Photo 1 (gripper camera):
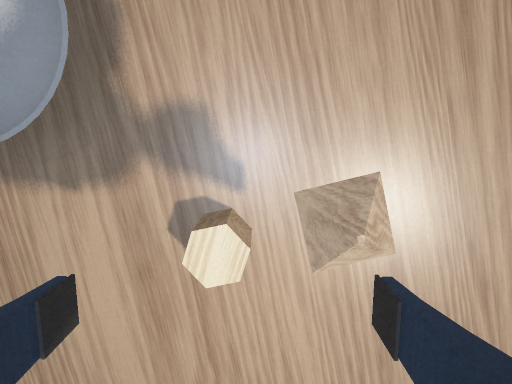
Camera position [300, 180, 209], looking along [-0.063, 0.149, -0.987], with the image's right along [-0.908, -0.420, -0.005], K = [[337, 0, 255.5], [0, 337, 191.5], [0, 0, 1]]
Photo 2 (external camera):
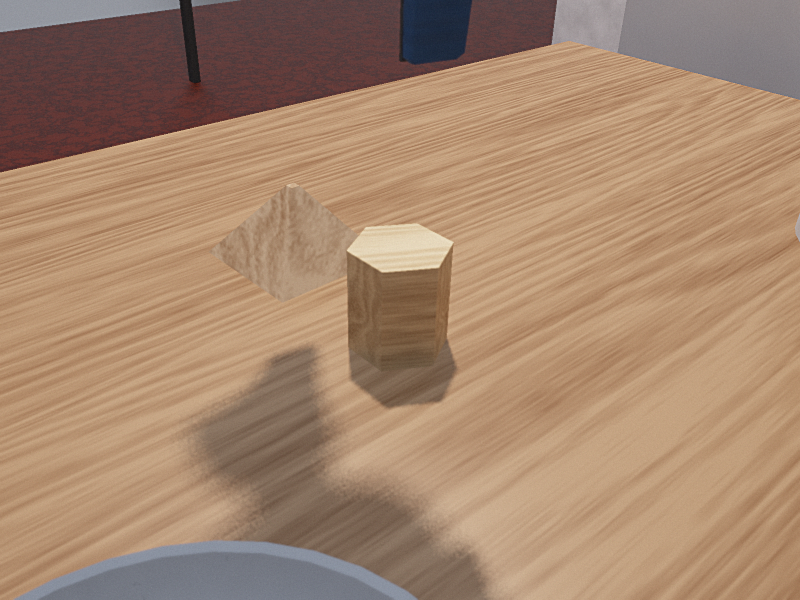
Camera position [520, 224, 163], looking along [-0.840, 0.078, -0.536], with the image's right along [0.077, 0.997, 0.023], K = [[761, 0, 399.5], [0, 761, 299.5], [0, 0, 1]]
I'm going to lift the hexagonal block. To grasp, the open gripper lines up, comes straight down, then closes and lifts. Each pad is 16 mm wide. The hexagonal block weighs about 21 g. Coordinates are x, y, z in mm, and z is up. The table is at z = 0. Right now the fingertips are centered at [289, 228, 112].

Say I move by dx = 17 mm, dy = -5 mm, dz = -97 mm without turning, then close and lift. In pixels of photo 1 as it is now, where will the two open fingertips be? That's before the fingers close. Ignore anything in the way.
[140, 200] and [295, 200]

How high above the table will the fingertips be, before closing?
15 mm

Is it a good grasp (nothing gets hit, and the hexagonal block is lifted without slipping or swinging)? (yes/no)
no

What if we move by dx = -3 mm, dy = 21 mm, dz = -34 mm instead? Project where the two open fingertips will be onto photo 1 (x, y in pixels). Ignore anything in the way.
[111, 305] and [328, 305]
